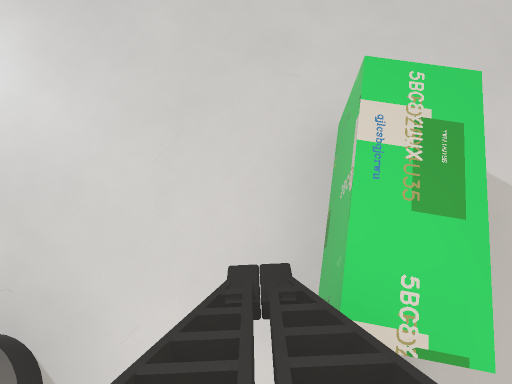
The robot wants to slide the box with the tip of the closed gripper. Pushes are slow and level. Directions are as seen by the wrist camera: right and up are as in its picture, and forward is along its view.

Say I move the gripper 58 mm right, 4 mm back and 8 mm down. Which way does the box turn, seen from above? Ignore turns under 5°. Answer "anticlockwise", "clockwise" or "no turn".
anticlockwise

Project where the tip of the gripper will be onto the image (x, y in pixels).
(437, 301)
